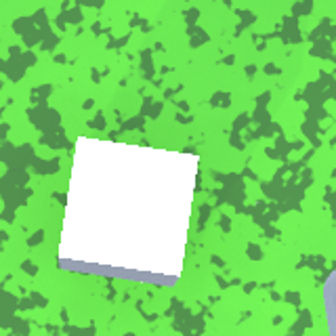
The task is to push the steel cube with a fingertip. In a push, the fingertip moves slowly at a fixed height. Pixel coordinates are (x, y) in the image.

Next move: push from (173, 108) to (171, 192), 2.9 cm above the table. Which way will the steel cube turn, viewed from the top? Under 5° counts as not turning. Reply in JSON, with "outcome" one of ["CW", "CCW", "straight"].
{"outcome": "CW"}
